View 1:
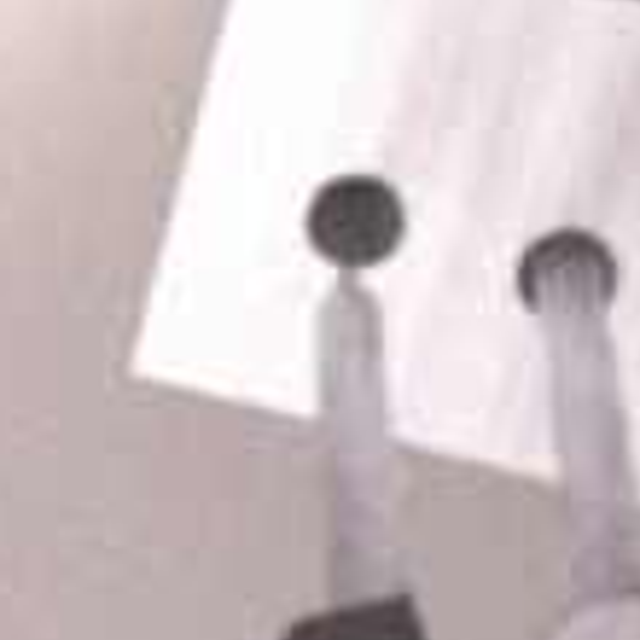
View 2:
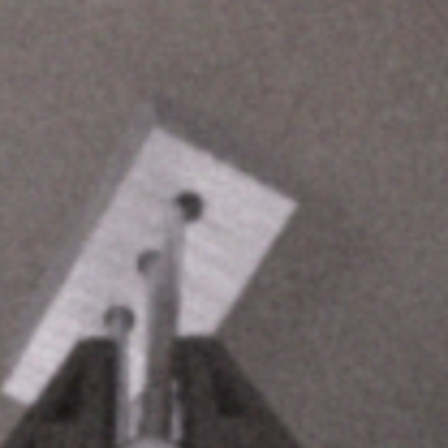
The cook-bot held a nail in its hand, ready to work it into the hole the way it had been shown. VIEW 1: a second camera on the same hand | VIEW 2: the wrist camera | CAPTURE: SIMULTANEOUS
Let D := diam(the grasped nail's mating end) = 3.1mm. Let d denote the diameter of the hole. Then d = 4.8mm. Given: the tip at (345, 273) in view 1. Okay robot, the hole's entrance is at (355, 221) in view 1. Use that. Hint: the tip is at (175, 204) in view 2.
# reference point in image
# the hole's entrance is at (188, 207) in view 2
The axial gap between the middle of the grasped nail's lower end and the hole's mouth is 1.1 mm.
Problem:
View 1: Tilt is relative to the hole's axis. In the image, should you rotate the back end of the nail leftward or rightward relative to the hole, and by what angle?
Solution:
Leftward, 2°
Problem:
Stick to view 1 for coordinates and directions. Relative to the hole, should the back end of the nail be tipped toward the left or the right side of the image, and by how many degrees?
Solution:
Toward the left side, 2 degrees
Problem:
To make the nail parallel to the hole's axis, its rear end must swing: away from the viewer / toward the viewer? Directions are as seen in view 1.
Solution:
Toward
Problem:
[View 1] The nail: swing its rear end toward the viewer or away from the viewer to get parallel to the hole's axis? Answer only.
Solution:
Toward
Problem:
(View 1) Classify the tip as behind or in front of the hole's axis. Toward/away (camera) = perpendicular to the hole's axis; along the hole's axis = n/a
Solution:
Behind
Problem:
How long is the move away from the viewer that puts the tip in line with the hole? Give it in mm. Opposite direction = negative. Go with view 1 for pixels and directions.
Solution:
-2.1
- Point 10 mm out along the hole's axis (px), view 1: (353, 298)
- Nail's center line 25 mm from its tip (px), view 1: (361, 532)
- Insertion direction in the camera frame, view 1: [0.10, -0.45, 0.89]
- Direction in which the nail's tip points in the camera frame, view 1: [0.06, -0.50, 0.86]
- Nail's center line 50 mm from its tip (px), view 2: (158, 396)
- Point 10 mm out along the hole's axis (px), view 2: (192, 234)
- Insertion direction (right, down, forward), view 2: [0.09, -0.44, 0.89]
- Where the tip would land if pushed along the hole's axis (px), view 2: (174, 201)
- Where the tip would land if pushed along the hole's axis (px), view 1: (345, 264)
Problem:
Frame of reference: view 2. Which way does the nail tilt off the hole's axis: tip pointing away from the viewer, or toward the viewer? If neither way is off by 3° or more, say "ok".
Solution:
ok
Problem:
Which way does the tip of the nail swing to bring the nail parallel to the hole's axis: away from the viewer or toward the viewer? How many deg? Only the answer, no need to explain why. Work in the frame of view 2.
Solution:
Away, 1°
